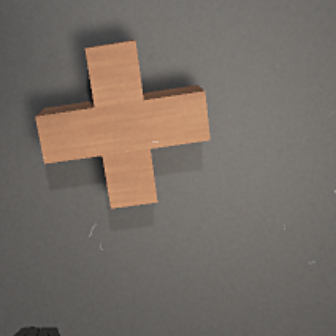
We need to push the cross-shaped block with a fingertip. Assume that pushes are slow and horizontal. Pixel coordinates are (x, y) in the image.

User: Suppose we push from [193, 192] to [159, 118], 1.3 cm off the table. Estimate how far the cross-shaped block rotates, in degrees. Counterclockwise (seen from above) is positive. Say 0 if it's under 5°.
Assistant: 18
